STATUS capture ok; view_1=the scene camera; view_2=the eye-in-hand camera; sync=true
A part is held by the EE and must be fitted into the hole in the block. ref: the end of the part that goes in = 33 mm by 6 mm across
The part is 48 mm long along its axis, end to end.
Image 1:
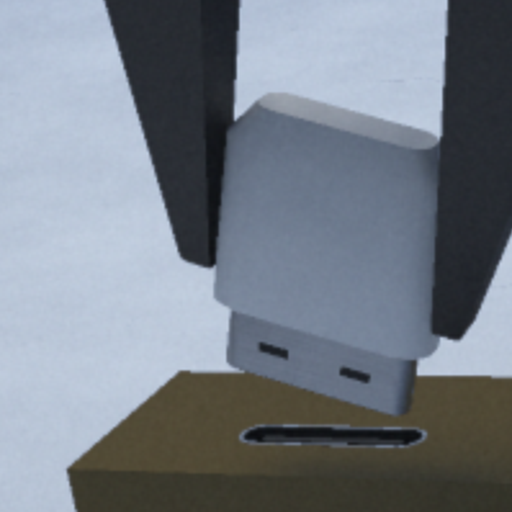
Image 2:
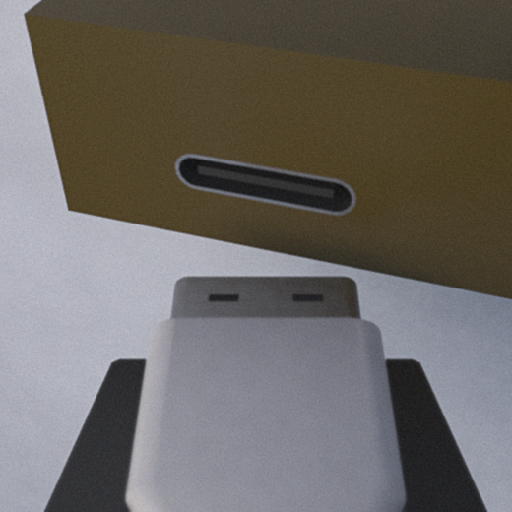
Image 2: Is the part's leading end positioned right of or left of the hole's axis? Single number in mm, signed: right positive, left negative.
8.3
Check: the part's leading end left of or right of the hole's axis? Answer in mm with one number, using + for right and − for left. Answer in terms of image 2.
8.3
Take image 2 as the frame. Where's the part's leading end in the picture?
(265, 286)
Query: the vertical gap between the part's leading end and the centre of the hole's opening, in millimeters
14.8 mm
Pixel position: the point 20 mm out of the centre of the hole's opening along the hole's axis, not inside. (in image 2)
(228, 253)
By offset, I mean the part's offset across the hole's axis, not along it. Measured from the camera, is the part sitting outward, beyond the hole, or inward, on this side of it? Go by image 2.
Outward
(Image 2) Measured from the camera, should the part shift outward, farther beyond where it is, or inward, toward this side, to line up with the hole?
Inward
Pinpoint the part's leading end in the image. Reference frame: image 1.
(318, 384)
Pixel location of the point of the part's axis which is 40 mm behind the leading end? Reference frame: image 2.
(265, 492)
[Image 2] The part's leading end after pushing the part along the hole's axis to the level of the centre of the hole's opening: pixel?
(287, 235)
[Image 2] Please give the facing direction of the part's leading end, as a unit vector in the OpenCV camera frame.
[0.00, -0.68, 0.73]
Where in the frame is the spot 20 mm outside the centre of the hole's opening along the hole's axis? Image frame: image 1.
(313, 329)
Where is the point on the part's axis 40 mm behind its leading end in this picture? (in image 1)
(343, 164)
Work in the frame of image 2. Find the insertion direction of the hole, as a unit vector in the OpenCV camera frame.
[0.28, -0.64, 0.72]
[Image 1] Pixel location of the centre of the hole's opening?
(331, 436)
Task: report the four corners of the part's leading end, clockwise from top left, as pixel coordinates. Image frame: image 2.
(175, 275), (356, 275), (353, 298), (177, 298)
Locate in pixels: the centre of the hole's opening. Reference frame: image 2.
(263, 184)
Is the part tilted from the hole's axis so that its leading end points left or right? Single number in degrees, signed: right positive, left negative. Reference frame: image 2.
-16
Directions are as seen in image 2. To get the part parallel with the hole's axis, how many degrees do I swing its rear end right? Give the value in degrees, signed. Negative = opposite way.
-16
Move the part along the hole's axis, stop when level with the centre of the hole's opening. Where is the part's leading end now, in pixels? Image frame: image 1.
(331, 464)
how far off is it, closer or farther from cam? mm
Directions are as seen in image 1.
closer, 12.5 mm
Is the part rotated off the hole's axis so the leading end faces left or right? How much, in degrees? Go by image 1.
left, 14°
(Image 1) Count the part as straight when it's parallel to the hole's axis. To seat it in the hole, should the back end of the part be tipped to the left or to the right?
left
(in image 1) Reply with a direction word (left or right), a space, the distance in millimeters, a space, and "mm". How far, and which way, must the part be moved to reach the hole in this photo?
right 0.8 mm
